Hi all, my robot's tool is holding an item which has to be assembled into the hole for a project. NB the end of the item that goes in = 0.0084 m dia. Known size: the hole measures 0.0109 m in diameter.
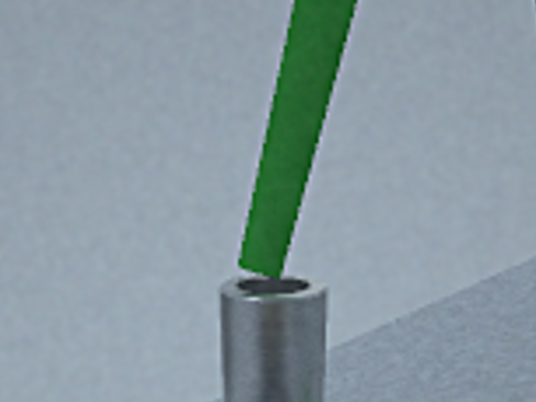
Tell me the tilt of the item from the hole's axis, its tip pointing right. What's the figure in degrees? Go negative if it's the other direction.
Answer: -14
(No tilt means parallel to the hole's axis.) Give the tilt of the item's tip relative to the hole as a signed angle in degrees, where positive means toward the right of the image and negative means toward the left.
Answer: -14°
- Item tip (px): (259, 271)
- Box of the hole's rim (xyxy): [236, 277, 310, 294]
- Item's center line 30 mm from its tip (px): (313, 51)
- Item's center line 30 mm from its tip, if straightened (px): (257, 41)
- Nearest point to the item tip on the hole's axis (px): (273, 275)
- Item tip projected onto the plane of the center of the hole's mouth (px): (259, 280)
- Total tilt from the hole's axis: 15 degrees
